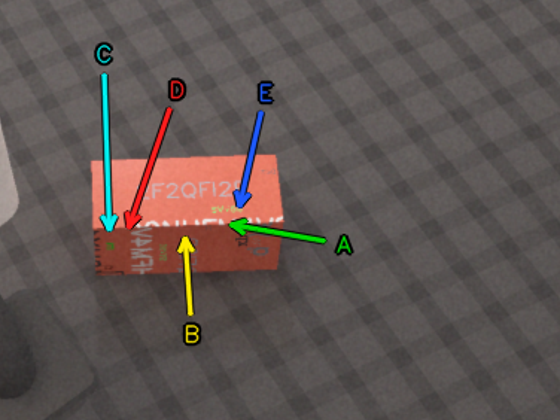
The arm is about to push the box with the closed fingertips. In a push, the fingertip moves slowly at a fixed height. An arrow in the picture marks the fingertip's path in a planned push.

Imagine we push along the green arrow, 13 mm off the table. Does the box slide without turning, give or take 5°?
Yes
